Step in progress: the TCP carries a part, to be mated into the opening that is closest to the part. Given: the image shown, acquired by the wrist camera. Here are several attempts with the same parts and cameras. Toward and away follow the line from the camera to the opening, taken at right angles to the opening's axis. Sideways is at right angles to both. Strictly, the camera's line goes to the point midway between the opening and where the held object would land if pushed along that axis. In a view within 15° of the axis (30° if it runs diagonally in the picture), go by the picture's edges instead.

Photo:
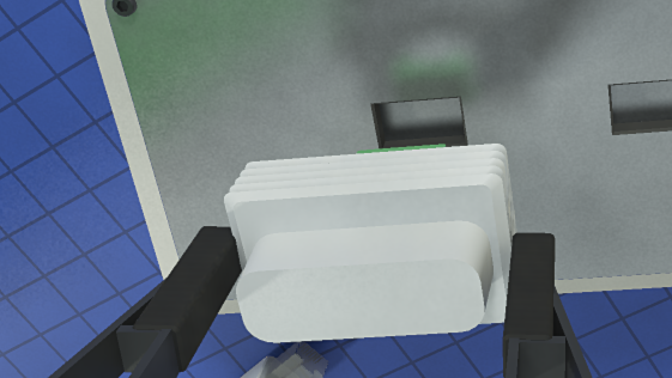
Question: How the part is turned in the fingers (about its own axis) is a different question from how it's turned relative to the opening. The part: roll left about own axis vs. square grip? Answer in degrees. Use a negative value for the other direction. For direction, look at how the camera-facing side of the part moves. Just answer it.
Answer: 6
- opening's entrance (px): [419, 124]

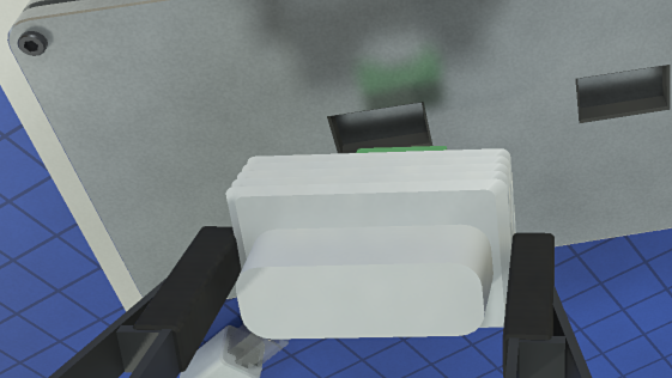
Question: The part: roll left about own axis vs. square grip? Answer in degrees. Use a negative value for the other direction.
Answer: 3
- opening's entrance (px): [381, 131]

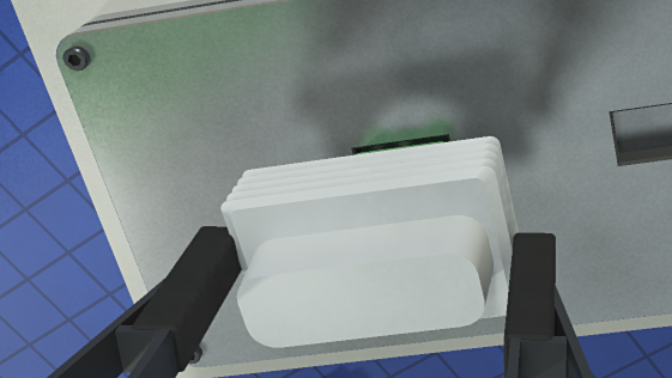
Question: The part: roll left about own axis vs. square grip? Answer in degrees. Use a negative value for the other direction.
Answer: 10
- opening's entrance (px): [406, 167]

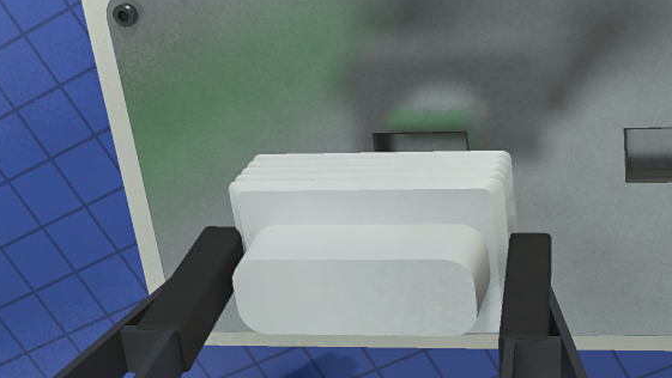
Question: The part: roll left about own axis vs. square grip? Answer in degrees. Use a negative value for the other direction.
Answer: 4
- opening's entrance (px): [422, 159]

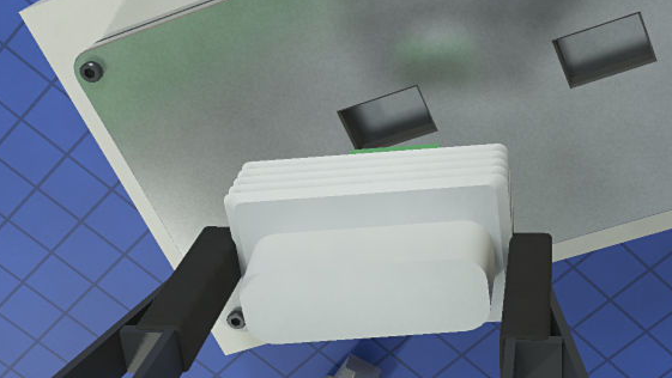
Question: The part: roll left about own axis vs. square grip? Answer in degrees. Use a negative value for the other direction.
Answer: 4
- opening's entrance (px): [387, 121]
